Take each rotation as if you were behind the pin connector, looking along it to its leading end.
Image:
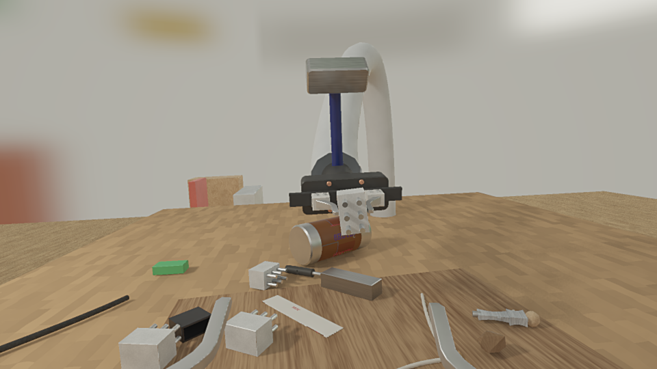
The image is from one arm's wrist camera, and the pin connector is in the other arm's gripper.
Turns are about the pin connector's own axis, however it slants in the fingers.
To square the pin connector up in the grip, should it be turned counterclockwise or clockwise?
counterclockwise
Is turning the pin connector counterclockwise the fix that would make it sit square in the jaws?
yes
